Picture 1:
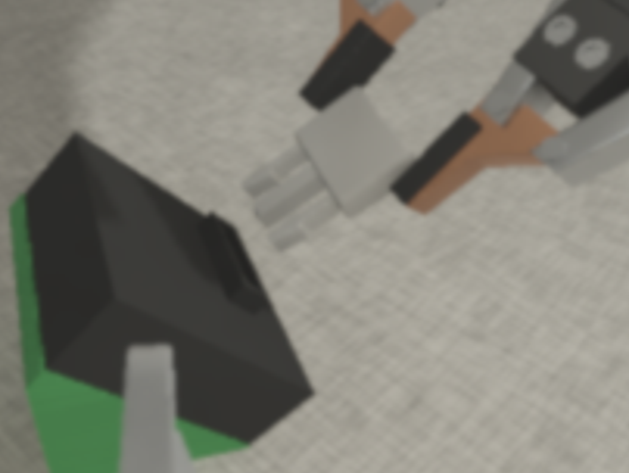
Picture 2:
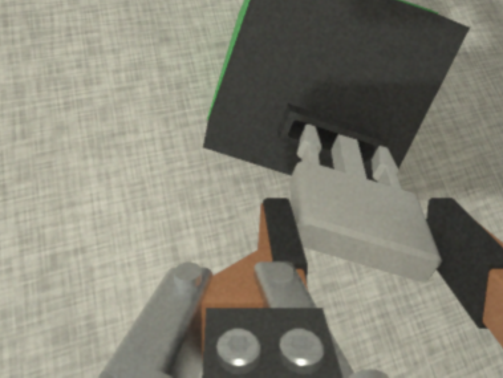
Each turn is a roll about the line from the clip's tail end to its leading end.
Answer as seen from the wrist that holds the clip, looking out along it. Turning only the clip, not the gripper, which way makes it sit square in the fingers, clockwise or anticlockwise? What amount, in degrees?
anticlockwise, 15°
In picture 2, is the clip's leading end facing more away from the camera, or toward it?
away
